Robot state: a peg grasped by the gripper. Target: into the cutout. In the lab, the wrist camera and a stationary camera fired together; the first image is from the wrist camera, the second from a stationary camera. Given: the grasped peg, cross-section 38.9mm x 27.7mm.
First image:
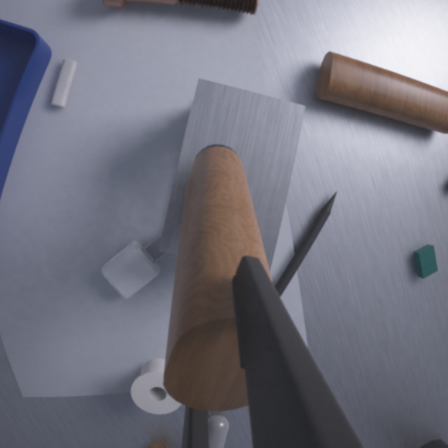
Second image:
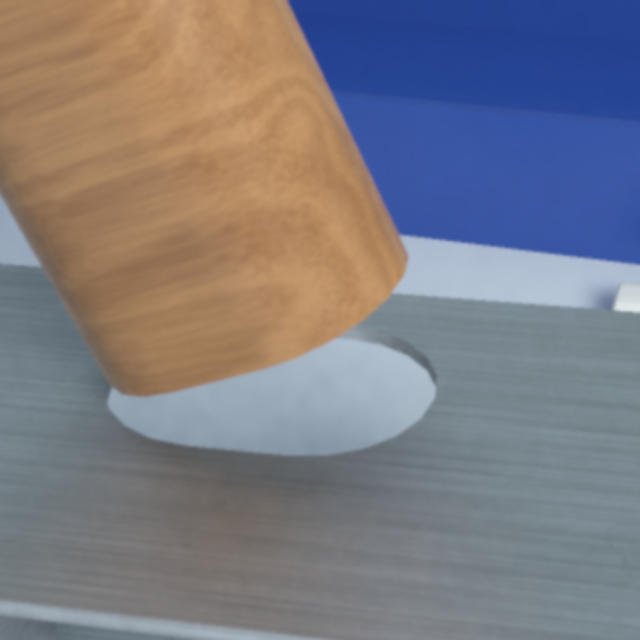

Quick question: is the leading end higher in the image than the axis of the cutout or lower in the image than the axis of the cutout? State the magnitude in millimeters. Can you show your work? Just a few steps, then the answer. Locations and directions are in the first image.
Leading end at (214, 180), cutout at (215, 178)
Gap along the axis ≈ 8.6 mm
Pushed straight in, it lands at (213, 180)
Its miss has a component of 1.9 px toward the bottom of the picture
Scale that way ≈ 1.76 px/mm
Offset = 1.9 / 1.76 = 1.1 mm
=> 1.1 mm lower

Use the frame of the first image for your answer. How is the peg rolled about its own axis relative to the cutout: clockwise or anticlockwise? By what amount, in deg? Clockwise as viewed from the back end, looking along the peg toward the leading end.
3° clockwise

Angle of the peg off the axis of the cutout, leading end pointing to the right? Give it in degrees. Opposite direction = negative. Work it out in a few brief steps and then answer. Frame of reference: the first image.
Leading end at (214, 180)
50 mm back along its center line: (216, 224)
If it were straight, that would be at (226, 181)
The difference has a component of 8.8 px to the left
At about 2.4 px/mm, that's 8.8 / 2.4 = 3.7 mm
Its back end leans asin(3.7 / 50) = 4° that way, so its leading end points to the right
=> 4

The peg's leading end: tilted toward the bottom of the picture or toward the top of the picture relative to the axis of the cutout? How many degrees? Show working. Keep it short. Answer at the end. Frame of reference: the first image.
Leading end at (214, 180)
50 mm back along its center line: (216, 224)
If it were straight, that would be at (226, 181)
The difference has a component of 44.1 px toward the bottom of the picture
At about 2.4 px/mm, that's 44.1 / 2.4 = 18.4 mm
Its back end leans asin(18.4 / 50) = 22° that way, so its leading end points toward the top of the picture
=> 22° up

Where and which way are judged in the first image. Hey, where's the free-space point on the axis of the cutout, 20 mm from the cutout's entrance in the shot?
(218, 178)

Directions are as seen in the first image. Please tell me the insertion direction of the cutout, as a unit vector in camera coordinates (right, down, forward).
[-0.14, 0.07, 0.99]

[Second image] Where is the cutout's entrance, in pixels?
(269, 382)

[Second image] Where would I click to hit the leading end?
(255, 315)

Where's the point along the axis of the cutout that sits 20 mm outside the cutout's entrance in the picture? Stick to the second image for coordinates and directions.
(256, 231)

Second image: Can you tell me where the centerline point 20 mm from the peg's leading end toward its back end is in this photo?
(176, 166)

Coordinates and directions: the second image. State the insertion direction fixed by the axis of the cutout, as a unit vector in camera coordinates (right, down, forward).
[0.07, 0.82, 0.56]

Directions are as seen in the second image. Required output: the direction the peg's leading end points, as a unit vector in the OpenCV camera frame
[0.42, 0.79, 0.44]

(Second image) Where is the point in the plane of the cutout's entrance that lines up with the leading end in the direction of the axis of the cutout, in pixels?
(260, 378)
